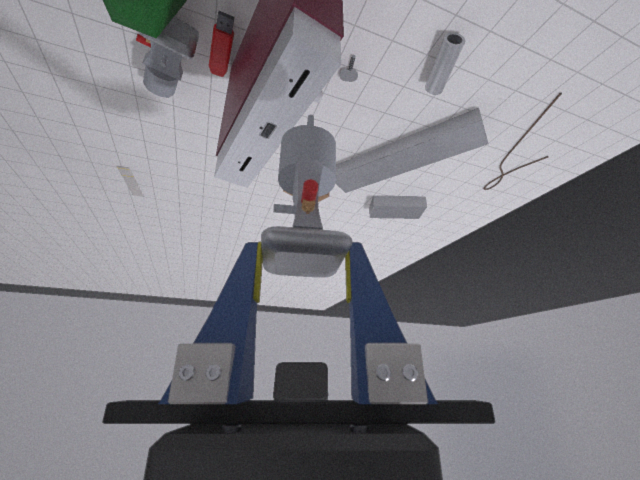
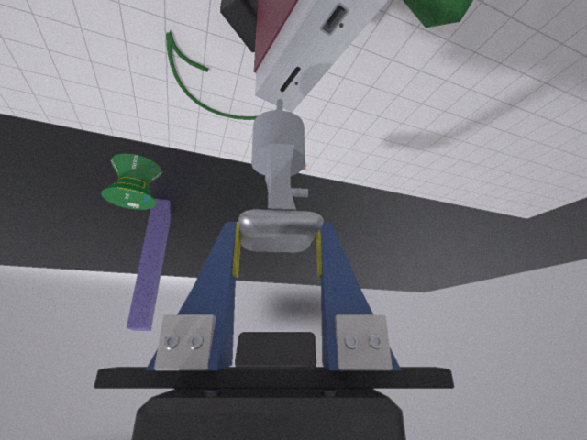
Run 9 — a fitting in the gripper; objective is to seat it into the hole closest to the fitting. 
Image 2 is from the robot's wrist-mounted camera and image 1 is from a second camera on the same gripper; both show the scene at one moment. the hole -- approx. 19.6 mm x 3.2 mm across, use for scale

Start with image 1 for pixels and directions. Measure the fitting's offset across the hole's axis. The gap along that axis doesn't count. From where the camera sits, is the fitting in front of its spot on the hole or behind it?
behind
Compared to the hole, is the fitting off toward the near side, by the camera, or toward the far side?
Toward the far side, 2.8 mm.
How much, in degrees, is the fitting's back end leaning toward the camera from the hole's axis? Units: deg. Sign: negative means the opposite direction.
1
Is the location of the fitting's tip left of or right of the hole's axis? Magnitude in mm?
6.1 mm right
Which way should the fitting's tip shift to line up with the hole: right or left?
left
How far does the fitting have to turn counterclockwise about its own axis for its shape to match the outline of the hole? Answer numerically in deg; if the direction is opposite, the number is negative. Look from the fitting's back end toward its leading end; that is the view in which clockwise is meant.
-25
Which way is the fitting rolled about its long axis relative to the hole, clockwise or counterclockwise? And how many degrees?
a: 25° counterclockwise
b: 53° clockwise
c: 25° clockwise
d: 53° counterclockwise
a
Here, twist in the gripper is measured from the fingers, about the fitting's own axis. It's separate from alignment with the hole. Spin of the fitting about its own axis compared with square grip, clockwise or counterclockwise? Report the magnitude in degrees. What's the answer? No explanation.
8° clockwise
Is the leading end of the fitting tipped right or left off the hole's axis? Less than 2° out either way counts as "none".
none
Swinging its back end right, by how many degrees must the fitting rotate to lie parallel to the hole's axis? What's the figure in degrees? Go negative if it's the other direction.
1
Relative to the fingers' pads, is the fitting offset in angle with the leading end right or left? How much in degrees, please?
1° right
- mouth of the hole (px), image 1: [298, 84]
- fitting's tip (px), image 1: [309, 129]
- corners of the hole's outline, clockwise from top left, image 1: [305, 68], [310, 71], [292, 98], [287, 95]
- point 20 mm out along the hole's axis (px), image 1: [297, 113]
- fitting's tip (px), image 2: [278, 112]
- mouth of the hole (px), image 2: [289, 79]
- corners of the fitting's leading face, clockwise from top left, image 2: [277, 99], [283, 99], [279, 124], [274, 124]
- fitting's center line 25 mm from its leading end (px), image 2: [278, 152]
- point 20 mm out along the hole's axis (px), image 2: [289, 107]
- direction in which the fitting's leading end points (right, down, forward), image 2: [-0.02, -0.93, 0.37]
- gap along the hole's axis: 26.8 mm
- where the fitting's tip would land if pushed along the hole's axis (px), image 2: [279, 75]
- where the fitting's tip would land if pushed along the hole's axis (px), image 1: [310, 89]
